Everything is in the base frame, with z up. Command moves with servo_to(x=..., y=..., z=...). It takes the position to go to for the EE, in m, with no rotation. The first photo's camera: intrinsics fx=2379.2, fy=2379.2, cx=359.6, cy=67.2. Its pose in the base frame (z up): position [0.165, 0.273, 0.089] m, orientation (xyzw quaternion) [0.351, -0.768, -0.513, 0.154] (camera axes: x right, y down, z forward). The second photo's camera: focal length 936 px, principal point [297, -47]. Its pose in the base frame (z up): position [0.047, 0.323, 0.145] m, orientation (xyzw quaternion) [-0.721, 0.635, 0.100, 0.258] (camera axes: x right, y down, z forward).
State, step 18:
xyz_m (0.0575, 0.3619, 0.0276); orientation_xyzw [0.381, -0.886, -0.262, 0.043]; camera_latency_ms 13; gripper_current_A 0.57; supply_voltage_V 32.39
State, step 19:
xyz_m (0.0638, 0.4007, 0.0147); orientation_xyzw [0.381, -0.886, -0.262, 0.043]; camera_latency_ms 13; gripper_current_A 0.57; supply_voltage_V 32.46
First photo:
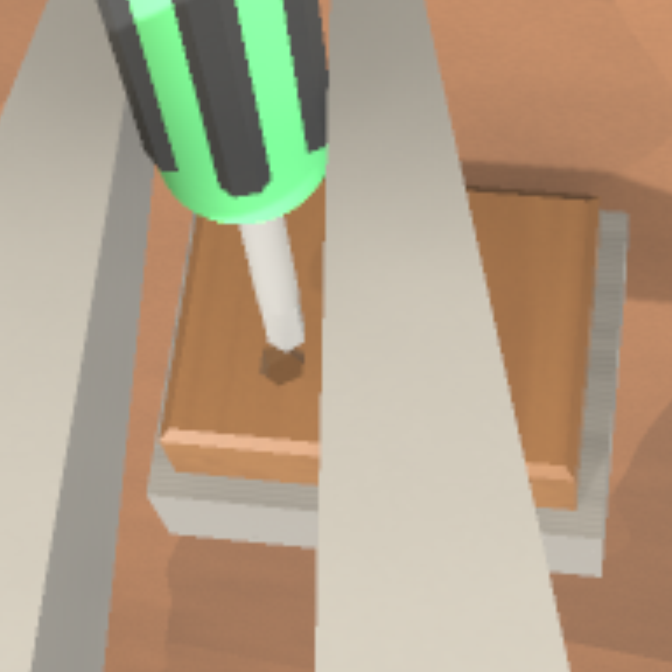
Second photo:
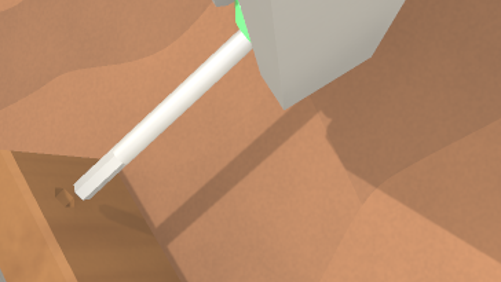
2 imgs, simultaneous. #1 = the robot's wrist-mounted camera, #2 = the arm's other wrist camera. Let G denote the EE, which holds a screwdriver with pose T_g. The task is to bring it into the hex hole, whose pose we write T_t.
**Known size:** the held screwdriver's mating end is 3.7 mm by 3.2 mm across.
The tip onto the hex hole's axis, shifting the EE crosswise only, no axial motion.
servo_to(x=0.0640, y=0.4009, z=0.0169)
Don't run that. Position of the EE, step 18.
(0.0575, 0.3619, 0.0276)
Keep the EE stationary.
servo_to(x=0.0638, y=0.4007, z=0.0147)
